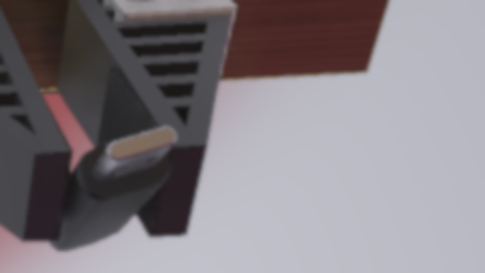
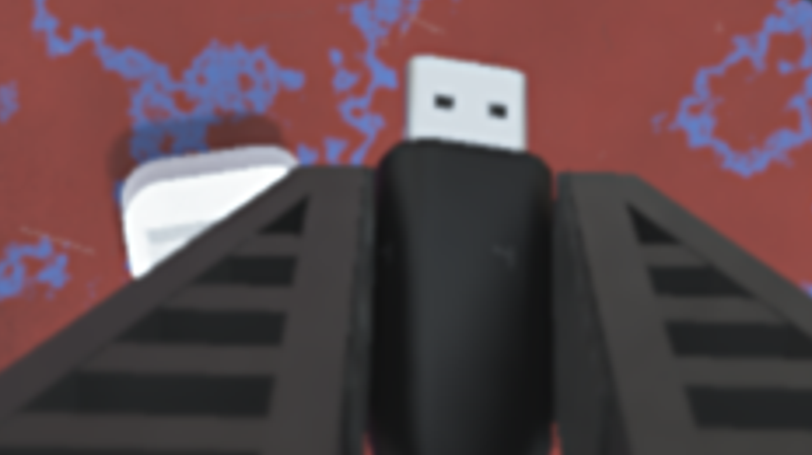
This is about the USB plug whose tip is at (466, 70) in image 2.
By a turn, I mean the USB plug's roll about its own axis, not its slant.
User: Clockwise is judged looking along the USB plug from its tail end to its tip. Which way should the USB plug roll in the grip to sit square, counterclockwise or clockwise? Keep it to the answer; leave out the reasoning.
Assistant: Counterclockwise
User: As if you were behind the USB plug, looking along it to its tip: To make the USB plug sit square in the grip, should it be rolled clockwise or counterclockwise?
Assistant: Counterclockwise
